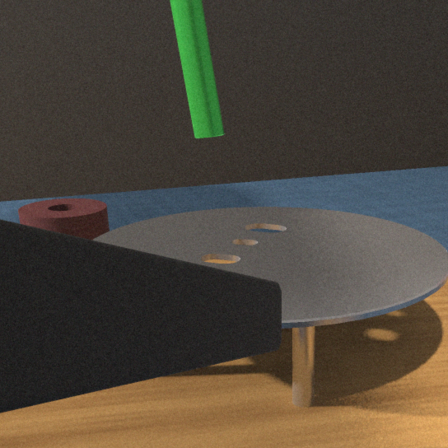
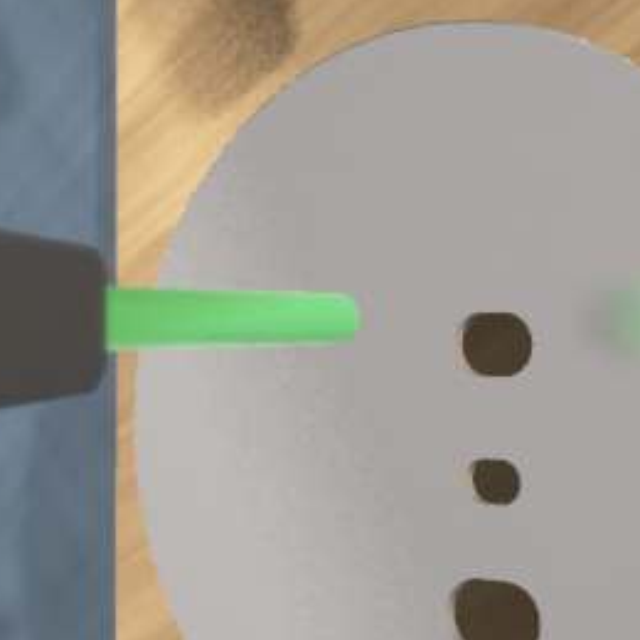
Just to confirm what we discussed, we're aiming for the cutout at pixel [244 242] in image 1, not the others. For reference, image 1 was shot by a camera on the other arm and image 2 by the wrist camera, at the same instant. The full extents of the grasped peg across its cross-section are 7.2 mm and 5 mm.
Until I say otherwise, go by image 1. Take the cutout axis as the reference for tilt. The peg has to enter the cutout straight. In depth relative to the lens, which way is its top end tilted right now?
Away from the lens
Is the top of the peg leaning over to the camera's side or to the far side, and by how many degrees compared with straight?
To the far side, 4 degrees.
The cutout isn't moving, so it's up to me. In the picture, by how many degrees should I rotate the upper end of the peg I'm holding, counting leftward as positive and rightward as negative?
-7°
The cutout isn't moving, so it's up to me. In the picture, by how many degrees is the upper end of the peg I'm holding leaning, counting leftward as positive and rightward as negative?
7°
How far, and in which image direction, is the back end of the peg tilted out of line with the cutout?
7° to the left
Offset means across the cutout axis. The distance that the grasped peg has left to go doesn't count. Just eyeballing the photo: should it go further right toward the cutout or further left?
It should go further right.
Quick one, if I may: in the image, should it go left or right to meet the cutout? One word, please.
right
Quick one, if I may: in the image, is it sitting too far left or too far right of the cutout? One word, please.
left
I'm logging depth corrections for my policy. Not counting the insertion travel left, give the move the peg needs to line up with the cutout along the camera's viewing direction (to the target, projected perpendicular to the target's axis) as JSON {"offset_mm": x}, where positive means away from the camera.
{"offset_mm": 17.1}
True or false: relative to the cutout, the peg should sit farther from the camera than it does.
True
